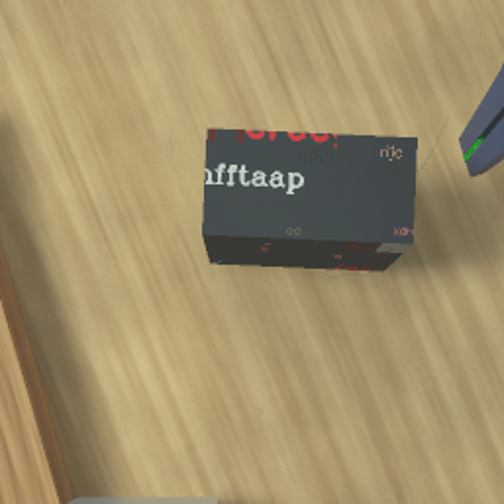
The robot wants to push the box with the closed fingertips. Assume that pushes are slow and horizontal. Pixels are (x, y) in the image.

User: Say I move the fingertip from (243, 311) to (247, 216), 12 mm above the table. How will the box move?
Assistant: It slides, and turns clockwise by about 30° (seen from above).
